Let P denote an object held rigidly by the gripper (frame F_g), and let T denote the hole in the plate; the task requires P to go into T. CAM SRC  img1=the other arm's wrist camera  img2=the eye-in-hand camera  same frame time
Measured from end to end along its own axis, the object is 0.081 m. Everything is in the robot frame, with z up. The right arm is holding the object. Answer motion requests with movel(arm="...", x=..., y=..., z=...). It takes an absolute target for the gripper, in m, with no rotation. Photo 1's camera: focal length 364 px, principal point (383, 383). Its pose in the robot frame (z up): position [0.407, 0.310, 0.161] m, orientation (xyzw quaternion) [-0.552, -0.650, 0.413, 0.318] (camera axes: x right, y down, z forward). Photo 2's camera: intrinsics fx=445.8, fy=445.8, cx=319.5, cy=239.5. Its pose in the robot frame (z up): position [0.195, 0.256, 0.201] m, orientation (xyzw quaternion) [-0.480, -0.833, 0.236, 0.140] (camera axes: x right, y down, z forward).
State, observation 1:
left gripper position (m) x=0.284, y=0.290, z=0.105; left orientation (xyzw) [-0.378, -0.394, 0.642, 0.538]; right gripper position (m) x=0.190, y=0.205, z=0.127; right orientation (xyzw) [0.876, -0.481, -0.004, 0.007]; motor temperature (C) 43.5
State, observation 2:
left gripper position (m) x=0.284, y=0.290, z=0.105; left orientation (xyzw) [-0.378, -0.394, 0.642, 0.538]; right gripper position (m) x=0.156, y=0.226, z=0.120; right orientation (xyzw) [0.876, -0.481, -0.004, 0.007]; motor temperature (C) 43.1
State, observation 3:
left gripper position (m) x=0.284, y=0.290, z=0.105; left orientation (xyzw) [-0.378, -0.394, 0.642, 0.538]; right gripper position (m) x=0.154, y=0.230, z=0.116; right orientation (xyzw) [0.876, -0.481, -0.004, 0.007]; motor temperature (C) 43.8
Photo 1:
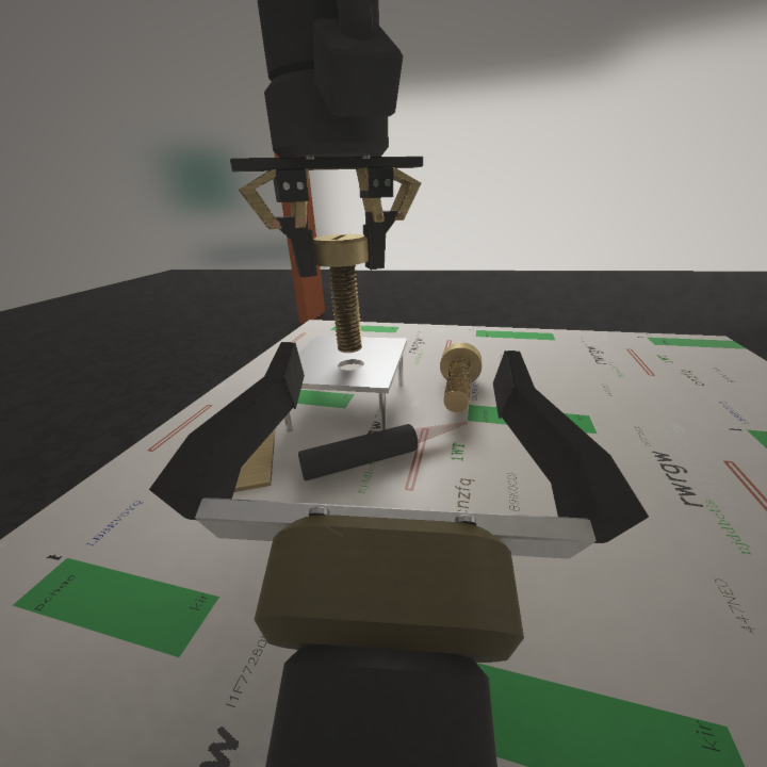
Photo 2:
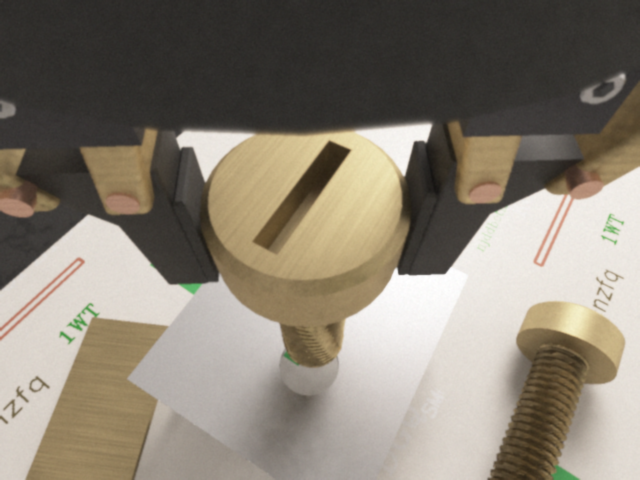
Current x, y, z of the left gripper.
x=0.284, y=0.290, z=0.105
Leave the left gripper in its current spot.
movel(arm="left", x=0.284, y=0.290, z=0.105)
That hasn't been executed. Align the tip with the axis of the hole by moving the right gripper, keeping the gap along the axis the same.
movel(arm="right", x=0.159, y=0.231, z=0.116)
